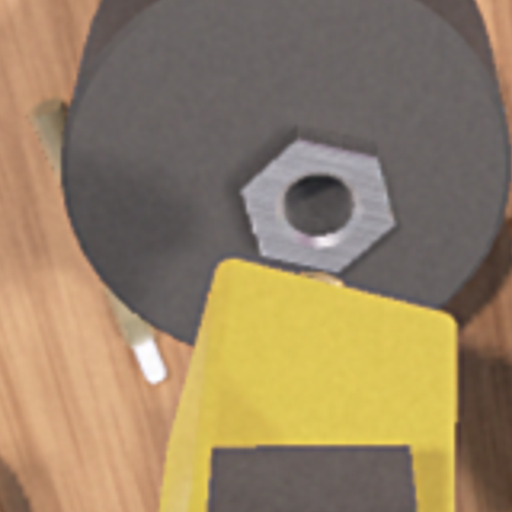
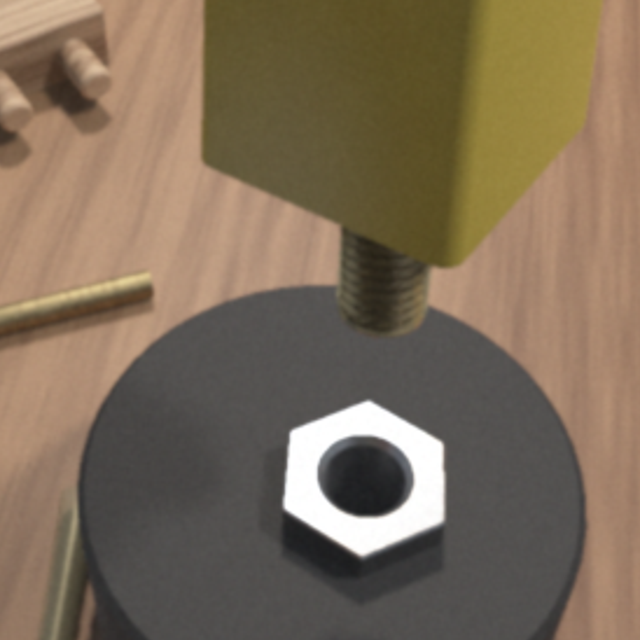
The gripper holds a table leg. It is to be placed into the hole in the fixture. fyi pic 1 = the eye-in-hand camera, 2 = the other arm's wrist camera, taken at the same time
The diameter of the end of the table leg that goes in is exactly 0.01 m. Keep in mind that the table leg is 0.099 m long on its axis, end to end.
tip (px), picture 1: [314, 303]
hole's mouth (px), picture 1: [318, 209]
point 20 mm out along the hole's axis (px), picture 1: [319, 282]
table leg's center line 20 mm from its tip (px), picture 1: [308, 377]
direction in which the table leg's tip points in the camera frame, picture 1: [0.13, -0.47, 0.87]
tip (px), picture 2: [381, 308]
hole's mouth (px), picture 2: [365, 475]
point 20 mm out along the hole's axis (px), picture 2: [375, 382]
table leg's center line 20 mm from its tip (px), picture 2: [392, 164]
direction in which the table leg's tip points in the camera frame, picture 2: [0.02, 0.75, 0.66]
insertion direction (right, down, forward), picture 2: [0.03, 0.67, 0.74]
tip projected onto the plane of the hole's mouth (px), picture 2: [365, 455]
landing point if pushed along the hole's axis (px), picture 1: [312, 192]

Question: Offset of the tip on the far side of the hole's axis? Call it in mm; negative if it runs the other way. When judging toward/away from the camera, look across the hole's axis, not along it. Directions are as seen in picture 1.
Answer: -3

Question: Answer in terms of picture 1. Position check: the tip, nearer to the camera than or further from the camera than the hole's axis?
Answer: nearer

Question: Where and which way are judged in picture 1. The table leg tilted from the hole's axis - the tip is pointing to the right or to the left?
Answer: right

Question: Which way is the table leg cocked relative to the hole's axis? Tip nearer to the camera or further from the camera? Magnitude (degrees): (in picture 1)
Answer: further, 6.3°

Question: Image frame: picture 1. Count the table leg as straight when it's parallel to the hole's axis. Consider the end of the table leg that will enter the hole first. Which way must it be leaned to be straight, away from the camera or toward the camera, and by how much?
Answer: Toward the camera, 6.3°
